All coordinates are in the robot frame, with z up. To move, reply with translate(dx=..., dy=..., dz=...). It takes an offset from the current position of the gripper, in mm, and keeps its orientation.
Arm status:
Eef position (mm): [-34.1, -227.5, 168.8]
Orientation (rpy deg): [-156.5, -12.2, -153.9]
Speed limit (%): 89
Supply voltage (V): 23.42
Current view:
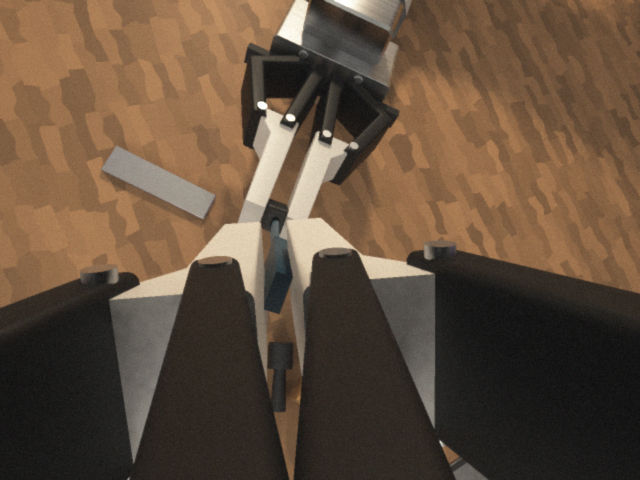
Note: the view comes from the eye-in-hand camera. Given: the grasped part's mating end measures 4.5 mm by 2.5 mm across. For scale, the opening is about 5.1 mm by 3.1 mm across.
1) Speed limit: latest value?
89%

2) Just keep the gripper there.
translate(dx=0.0, dy=0.0, dz=0.0)
